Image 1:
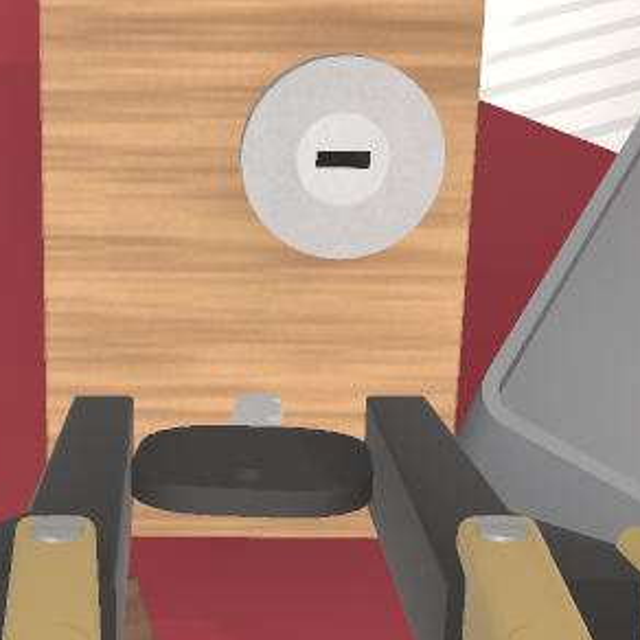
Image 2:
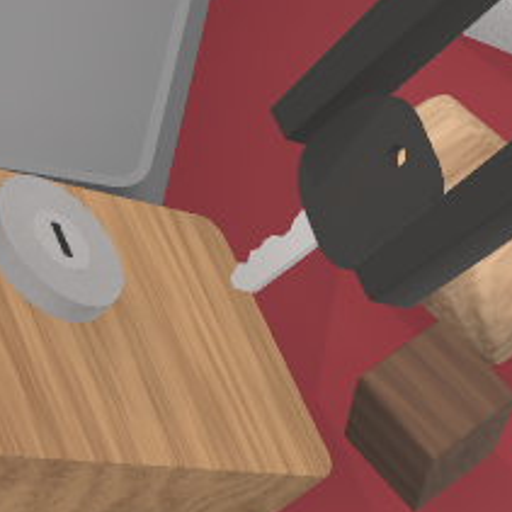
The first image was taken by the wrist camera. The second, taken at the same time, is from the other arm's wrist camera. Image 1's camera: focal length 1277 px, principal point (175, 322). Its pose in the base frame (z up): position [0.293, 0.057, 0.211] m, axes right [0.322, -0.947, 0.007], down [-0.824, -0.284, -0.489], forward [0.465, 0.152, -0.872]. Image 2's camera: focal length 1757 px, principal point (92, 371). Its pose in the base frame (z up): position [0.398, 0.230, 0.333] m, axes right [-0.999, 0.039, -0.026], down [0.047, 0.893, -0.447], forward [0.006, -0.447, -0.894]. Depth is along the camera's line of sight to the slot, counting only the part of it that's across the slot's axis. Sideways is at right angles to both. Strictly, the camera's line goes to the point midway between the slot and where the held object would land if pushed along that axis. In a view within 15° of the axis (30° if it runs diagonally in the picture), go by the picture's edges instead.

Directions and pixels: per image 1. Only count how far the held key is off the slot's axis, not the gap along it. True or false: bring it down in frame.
False
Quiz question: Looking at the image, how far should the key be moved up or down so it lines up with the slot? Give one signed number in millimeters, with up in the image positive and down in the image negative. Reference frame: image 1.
+33 mm
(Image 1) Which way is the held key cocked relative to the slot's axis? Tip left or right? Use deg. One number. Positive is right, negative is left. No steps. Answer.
+6
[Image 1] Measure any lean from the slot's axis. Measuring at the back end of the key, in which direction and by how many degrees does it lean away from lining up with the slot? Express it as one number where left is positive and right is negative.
+6°
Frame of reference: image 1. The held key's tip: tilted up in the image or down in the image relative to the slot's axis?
down
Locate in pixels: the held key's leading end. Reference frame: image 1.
(263, 399)
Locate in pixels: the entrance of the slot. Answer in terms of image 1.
(343, 159)
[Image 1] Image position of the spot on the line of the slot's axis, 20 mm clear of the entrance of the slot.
(363, 182)
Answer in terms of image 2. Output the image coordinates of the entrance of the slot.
(61, 239)
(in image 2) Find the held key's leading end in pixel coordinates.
(235, 283)
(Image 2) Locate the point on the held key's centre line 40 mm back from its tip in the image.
(388, 167)
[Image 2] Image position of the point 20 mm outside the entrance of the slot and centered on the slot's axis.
(135, 171)
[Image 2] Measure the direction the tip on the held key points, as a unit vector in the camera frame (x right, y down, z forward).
[-0.60, 0.46, 0.65]
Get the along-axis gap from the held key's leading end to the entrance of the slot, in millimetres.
9 mm
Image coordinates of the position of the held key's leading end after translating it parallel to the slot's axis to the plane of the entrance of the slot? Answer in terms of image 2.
(203, 310)
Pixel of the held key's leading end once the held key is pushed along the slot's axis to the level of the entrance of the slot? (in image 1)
(259, 379)
